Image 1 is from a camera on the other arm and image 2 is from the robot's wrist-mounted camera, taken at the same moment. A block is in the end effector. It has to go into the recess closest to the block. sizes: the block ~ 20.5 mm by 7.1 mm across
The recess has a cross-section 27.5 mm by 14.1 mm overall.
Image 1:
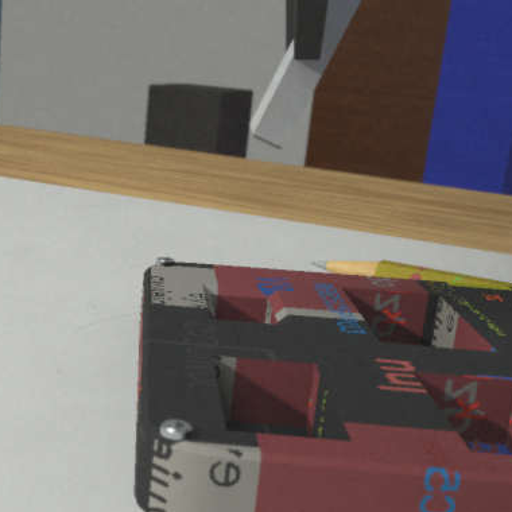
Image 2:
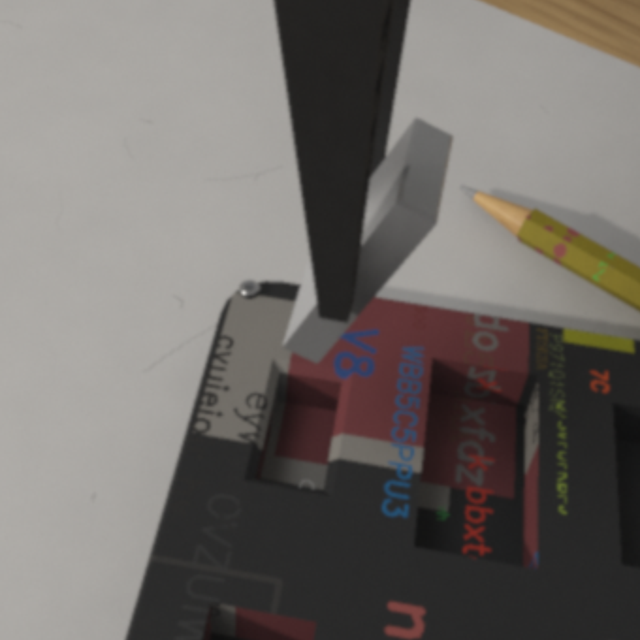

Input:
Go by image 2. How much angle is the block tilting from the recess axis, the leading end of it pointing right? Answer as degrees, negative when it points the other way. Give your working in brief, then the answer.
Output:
Leading end at (310, 314)
30 mm back along its center line: (385, 219)
If it were straight, that would be at (321, 197)
The difference has a component of 65.3 px right
At about 6.11 px/mm, that's 65.3 / 6.11 = 10.7 mm
Its top leans asin(10.7 / 30) = 21° that way, so its leading end points left
=> -21
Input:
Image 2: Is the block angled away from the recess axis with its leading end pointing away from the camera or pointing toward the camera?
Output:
Away
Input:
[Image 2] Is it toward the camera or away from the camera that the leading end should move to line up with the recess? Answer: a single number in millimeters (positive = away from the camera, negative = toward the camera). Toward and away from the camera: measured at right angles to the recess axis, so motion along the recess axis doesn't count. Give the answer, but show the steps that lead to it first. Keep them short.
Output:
Image 2: leading end at (310, 314), recess at (300, 423)
Image 1: leading end at (264, 138), recess at (244, 303)
Let g be the gap along the axis, d the offset away from image 2's camera, and s the offset to the right in image 2
s ≈ -0.2 mm
In image 2 it looks 19.9 mm out along the axis: 0.55 g + 0.83 d = 19.9
In image 1 it looks 36.7 mm out along the axis: 0.97 g + 0.25 d + 0.05 s = 36.7
Solving: g = 38.2 mm, d = -1.3 mm
=> 1.3
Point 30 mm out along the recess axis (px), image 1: (259, 175)
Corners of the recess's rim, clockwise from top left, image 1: (210, 286), (268, 290), (282, 322), (217, 317)
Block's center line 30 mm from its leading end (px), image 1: (331, 9)
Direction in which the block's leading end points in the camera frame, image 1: [-0.41, 0.86, 0.32]
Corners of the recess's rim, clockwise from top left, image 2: (279, 366), (342, 377), (323, 486), (255, 473)
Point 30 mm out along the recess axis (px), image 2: (309, 335)
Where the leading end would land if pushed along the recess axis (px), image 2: (299, 430)
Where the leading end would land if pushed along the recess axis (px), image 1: (245, 305)
